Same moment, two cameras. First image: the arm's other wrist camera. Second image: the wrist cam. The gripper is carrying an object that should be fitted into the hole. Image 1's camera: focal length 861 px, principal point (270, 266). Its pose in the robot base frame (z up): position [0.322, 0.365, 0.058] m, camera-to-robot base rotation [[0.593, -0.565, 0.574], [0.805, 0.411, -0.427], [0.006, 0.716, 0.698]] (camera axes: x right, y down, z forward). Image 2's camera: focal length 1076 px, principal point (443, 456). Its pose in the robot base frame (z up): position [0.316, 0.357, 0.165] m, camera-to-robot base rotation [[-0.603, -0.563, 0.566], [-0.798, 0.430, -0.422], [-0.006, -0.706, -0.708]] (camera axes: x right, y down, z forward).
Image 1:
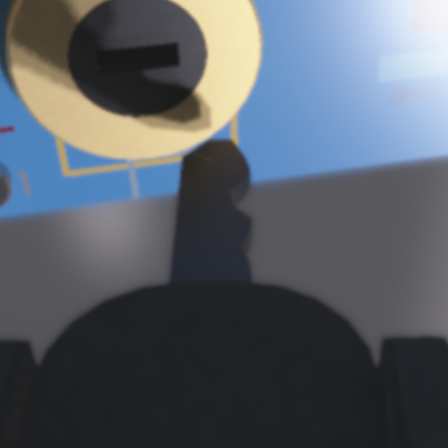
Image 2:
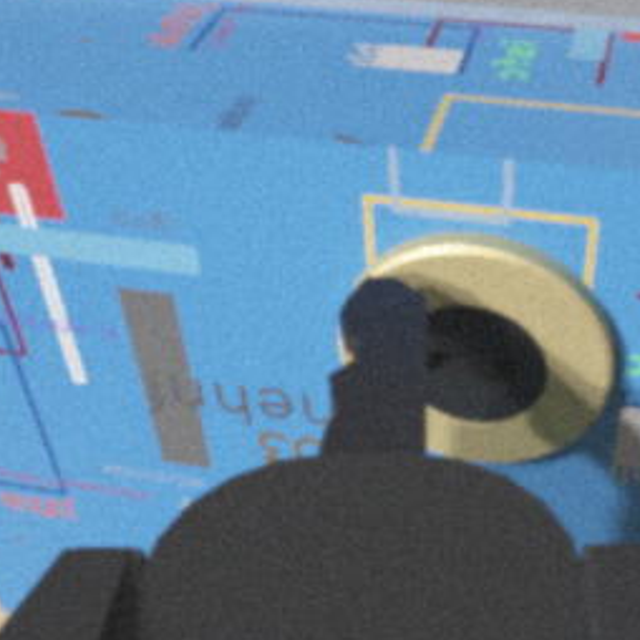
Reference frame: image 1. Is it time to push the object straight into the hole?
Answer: No. Tilt the object's tail end 12° to the right, pivoting on its tip. Move the object 5.9 mm to the left and 10.6 mm nearer to the camera. Then push it straight in.
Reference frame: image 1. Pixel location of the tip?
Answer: (221, 147)
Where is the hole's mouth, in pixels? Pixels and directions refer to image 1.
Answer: (138, 58)
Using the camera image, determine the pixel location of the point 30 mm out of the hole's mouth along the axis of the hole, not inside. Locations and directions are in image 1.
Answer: (181, 268)
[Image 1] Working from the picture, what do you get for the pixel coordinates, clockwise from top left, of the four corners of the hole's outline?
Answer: (95, 50), (178, 41), (180, 65), (99, 75)
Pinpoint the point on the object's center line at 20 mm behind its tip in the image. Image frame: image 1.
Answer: (213, 285)
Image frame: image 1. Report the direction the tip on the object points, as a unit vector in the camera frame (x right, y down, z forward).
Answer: [-0.01, -0.70, 0.71]
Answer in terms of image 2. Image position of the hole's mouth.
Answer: (472, 366)
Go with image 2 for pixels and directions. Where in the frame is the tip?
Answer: (381, 287)
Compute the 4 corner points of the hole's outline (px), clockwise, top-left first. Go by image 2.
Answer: (428, 349), (517, 360), (515, 383), (429, 372)
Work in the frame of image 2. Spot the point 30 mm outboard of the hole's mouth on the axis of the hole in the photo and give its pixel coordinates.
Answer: (395, 638)
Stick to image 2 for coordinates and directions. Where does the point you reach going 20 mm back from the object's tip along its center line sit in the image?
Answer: (371, 459)
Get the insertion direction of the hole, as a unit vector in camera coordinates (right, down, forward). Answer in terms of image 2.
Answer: [0.20, -0.70, 0.69]
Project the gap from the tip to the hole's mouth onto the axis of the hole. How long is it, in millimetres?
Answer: 3.0 mm
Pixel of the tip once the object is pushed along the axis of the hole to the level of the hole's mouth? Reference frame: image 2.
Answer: (389, 266)
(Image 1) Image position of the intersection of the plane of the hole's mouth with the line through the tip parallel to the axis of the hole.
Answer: (216, 131)
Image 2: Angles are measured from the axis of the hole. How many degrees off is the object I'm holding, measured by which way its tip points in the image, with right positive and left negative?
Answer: -11°
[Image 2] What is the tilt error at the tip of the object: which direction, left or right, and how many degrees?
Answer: Left, 11°
